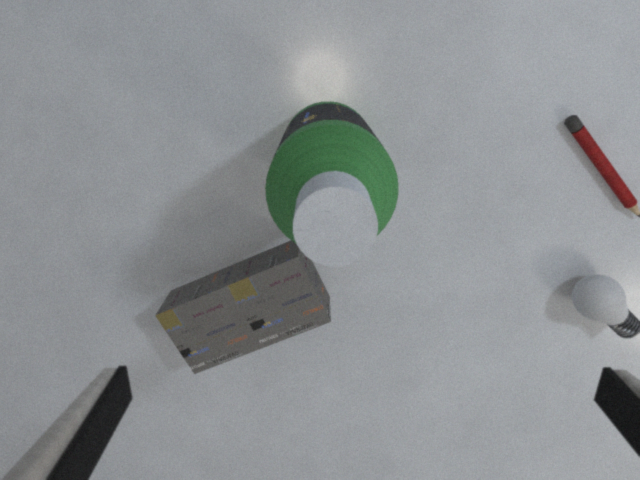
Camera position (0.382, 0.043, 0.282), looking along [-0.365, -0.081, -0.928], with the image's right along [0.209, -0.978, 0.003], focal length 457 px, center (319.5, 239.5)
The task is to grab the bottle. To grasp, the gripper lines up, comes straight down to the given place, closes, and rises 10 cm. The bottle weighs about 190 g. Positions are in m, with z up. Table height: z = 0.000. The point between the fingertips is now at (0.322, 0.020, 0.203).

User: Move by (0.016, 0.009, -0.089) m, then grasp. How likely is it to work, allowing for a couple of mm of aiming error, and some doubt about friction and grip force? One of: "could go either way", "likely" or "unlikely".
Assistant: likely
